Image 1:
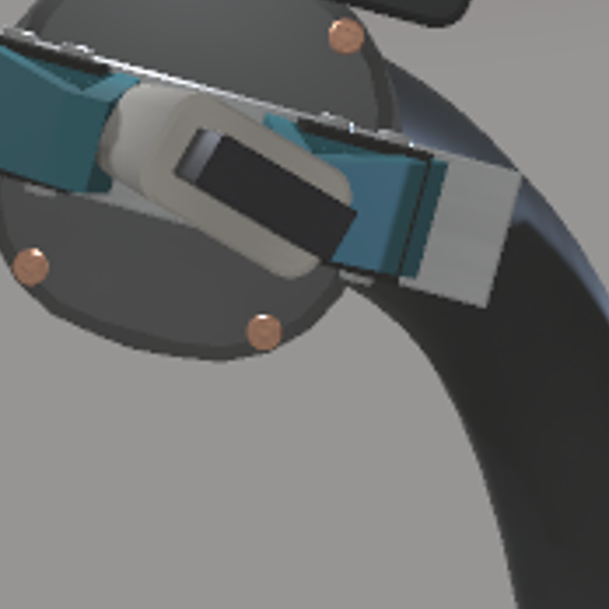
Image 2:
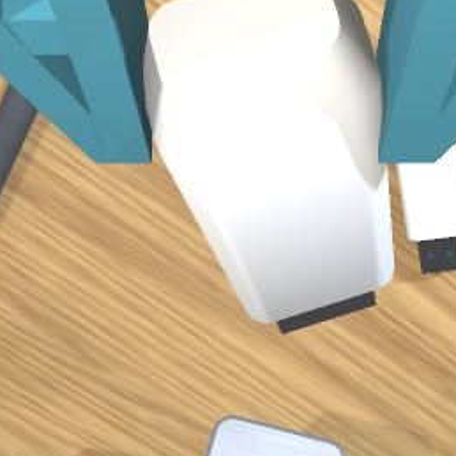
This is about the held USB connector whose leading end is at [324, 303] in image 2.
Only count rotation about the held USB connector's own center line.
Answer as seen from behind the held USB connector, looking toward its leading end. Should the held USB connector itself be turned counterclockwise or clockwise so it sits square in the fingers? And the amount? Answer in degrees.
Clockwise, 15.0°

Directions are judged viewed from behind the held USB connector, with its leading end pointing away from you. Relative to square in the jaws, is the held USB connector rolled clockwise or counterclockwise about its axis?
Counterclockwise

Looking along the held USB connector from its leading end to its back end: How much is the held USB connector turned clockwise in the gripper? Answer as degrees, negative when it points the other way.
15.0

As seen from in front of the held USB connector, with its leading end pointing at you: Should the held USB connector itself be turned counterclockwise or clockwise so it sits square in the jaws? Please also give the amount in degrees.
Counterclockwise, 15.0°
